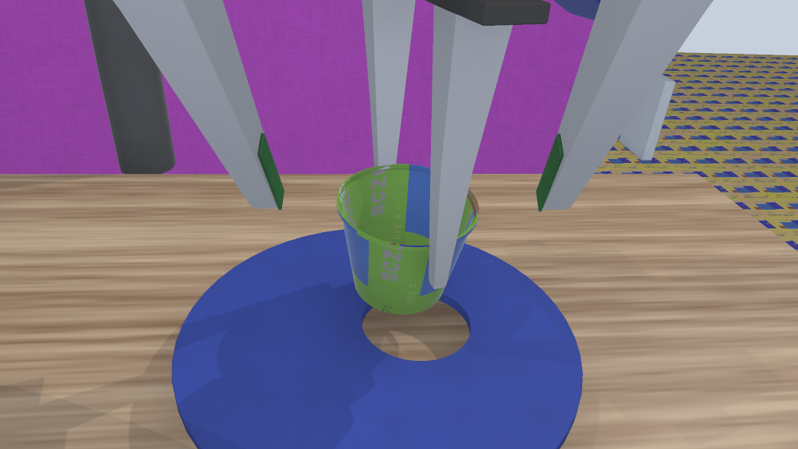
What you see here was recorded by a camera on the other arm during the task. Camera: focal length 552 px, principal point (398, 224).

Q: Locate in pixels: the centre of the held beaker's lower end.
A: (399, 281)
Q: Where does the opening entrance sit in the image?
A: (416, 321)
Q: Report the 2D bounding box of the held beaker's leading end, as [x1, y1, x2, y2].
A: [354, 252, 443, 314]
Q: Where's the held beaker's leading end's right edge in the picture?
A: (443, 286)
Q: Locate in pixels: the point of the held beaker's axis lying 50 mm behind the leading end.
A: (408, 203)
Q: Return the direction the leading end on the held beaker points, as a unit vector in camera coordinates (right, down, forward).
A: [-0.08, 0.79, 0.61]
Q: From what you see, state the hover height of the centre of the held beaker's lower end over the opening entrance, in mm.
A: 9.7 mm
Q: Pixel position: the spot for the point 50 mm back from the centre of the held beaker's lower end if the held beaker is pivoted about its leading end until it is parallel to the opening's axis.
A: (404, 197)
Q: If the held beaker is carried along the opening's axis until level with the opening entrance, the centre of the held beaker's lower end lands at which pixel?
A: (398, 296)
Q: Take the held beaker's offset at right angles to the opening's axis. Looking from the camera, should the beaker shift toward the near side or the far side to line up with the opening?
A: Near side
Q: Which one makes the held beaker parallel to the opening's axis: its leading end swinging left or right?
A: Right
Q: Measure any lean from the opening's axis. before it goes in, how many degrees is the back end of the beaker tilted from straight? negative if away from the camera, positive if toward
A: +6.4°
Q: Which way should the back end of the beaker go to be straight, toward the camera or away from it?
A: Away from the camera, by 6.4°.
